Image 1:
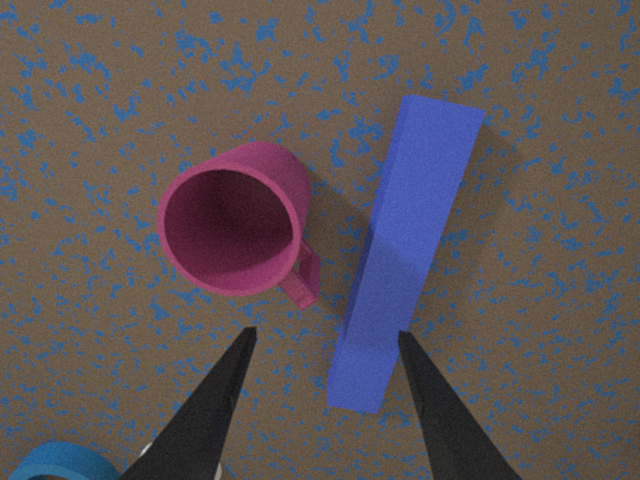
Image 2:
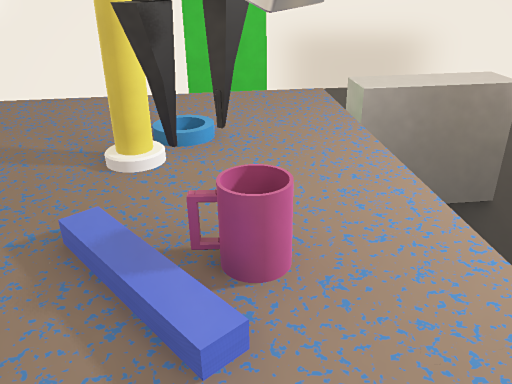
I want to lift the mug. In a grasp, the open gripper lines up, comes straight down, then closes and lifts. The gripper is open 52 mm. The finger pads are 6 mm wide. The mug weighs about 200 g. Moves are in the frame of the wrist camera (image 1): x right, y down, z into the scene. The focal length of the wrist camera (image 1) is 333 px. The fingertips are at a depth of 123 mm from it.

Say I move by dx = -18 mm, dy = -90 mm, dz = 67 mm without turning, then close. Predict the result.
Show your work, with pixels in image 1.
Open fingertips: (247, 141) and (338, 143)
Their height above the table: 47 mm
Way in: a finger hits the mug at (223, 161).
Answer: A finger hits the mug on the way in.

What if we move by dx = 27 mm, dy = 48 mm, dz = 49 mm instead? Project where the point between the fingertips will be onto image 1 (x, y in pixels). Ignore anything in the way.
(377, 399)

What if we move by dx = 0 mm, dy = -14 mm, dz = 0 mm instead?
(327, 297)

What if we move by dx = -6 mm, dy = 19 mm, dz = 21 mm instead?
(311, 364)
